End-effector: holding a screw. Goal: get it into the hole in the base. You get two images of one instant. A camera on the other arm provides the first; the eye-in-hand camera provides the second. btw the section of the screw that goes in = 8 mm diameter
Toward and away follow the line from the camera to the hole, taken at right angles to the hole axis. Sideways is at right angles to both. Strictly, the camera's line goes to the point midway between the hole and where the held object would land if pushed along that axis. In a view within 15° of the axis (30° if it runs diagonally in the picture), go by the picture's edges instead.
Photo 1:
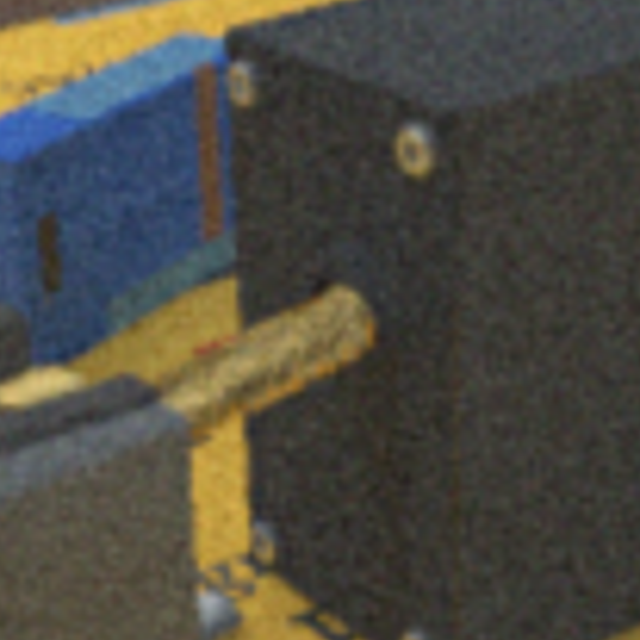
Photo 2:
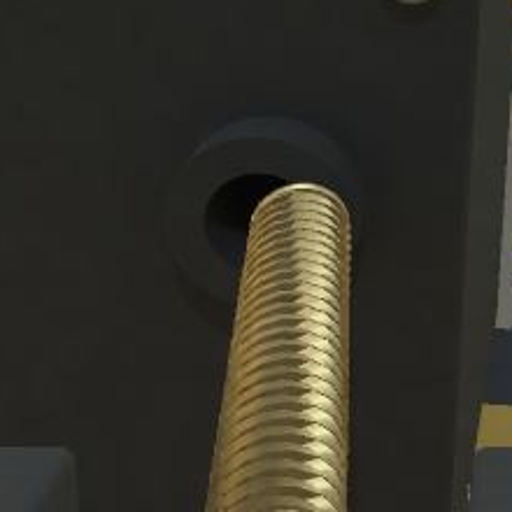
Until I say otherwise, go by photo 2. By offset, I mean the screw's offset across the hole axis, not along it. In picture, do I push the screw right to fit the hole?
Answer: No

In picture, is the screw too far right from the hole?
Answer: Yes

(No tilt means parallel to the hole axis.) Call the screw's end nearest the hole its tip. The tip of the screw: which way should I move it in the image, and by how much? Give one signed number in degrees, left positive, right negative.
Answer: -11°

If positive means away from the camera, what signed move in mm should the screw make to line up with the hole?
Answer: +2.1 mm

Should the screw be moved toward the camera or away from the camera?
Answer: away from the camera

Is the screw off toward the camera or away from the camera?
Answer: toward the camera
